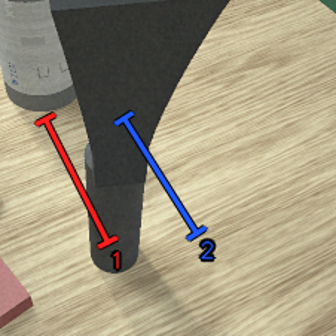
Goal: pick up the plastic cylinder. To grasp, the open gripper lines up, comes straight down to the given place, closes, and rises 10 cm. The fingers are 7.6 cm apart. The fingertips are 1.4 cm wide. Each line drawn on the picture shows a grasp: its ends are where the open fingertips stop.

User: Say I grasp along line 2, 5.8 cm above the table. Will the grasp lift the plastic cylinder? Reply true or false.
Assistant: false
